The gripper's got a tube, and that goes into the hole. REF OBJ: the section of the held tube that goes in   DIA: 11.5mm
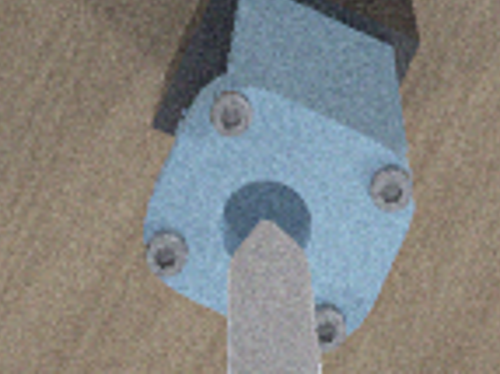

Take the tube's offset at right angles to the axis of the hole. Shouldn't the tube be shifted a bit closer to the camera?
No

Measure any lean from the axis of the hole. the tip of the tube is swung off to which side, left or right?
left

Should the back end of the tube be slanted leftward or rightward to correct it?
It should be slanted leftward.
